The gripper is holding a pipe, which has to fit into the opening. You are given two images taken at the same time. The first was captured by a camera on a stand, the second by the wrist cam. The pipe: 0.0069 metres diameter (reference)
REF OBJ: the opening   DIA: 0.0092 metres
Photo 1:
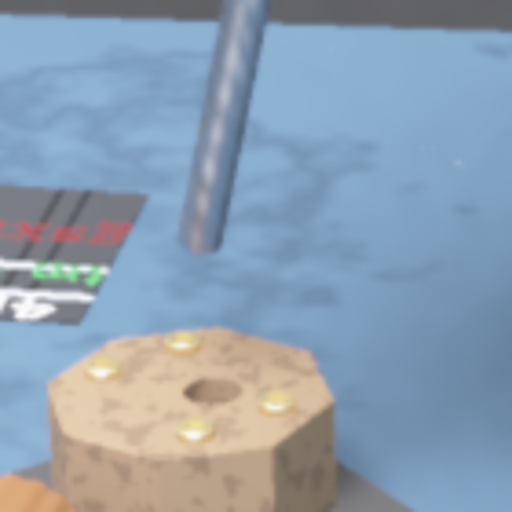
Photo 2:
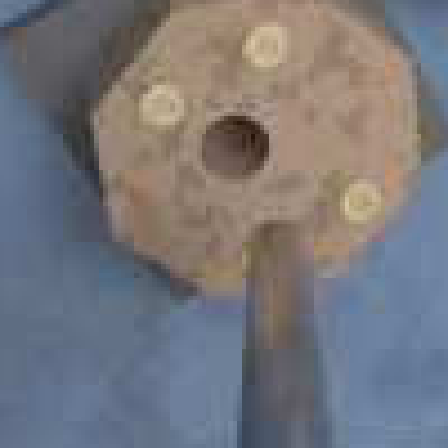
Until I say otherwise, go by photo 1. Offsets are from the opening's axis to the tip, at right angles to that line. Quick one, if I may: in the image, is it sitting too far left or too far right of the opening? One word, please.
left
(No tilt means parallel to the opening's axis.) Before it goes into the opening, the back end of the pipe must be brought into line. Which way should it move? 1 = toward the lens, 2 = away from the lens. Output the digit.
2
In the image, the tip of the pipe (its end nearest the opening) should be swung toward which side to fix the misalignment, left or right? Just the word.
right
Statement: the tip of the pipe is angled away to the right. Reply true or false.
false
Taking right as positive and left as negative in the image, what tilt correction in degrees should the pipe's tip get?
11°
